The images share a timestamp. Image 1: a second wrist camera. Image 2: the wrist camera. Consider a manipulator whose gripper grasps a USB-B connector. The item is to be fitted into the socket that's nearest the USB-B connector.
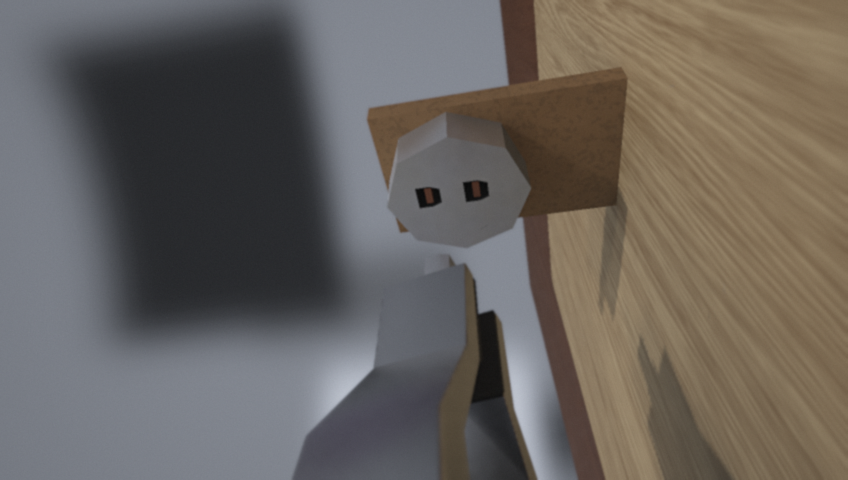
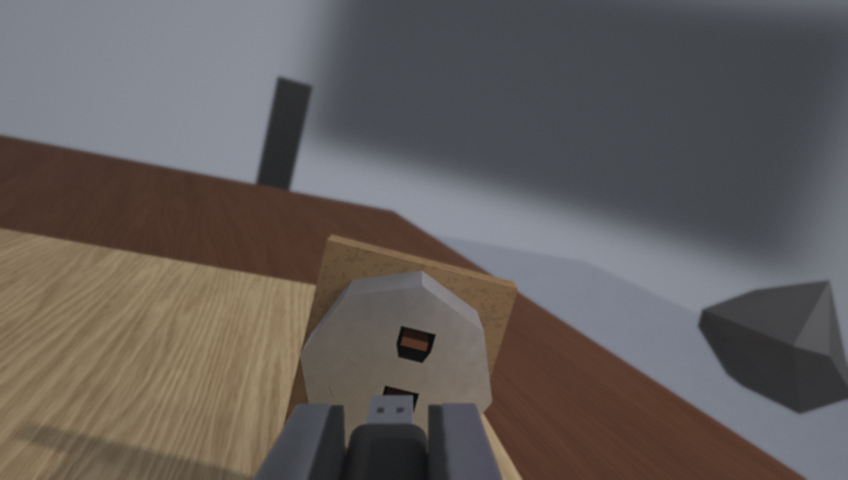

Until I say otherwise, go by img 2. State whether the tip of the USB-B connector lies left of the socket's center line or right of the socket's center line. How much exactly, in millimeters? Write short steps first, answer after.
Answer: Leading end at (392, 412), socket at (414, 345)
Gap along the axis ≈ 27.5 mm
Pushed straight in, it lands at (397, 354)
Its miss has a component of 16.3 px left
Scale that way ≈ 4.12 px/mm
Offset = 16.3 / 4.12 = 4.0 mm
Answer: Left, 4.0 mm
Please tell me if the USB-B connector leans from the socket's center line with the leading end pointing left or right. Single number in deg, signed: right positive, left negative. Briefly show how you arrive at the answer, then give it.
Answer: Leading end at (392, 412)
10 mm back along its center line: (389, 442)
If it were straight, that would be at (389, 442)
The difference has a component of 0.0 px right
At about 5.78 px/mm, that's 0.0 / 5.78 = 0.0 mm
Its tail end leans asin(0.0 / 10) = 0° that way
Answer: 0
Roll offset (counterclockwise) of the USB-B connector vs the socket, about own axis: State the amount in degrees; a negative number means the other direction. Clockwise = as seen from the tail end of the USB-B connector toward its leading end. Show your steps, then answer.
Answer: Across its leading end, its midline runs from (371, 412) to (413, 412)
Matched to the socket, that would run from (371, 407) to (412, 417)
So it's rolled about 15° counterclockwise
Answer: 15
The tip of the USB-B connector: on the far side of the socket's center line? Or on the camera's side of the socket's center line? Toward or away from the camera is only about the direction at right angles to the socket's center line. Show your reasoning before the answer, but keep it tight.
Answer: Img 2: leading end at (392, 412), socket at (414, 345)
Img 1: leading end at (441, 262), socket at (428, 197)
Let g be the gap along the axis, d the offset away from img 2's camera, and s the offset to the right in img 2
s ≈ -4.0 mm
In img 2 it looks 12.7 mm out along the axis: 0.38 g + 0.92 d + 0.04 s = 12.7
In img 1 it looks 19.7 mm out along the axis: 0.64 g - 0.28 d - 0.72 s = 19.7
Solving: g = 27.4 mm, d = 2.6 mm
Answer: Far side
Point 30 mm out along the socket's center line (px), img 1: (428, 262)
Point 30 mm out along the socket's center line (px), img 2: (413, 407)
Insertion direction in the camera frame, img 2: [0.00, -0.18, 0.98]
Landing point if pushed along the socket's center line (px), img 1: (440, 203)
